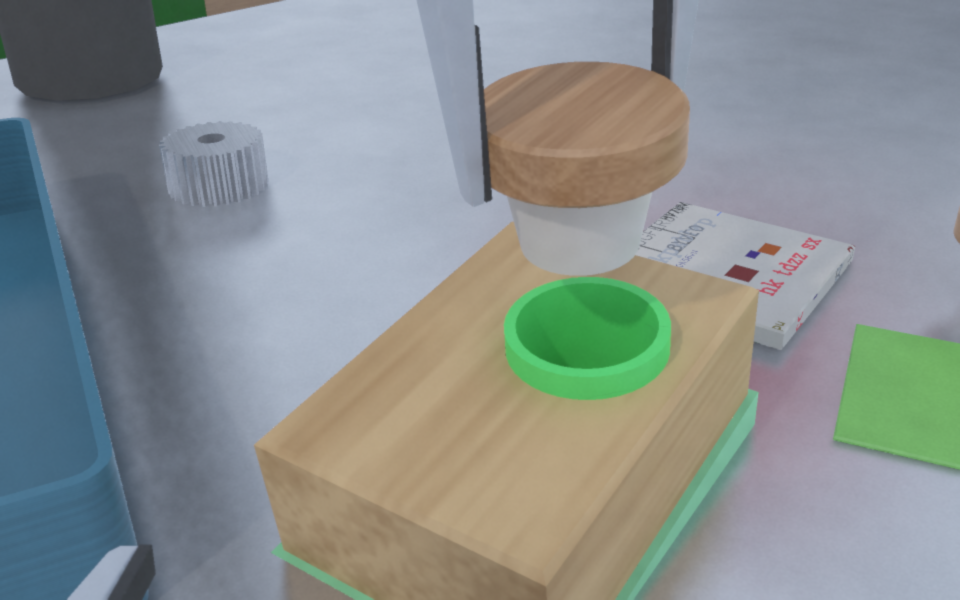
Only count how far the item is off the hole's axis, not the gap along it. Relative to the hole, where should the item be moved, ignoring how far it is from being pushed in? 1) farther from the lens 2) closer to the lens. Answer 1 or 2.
2

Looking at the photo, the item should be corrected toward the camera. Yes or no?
Yes

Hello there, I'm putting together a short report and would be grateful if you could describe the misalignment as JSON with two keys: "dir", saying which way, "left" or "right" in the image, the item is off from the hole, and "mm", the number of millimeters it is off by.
{"dir": "left", "mm": 1.1}

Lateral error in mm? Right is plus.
-1.1 mm

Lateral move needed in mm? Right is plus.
1.1 mm
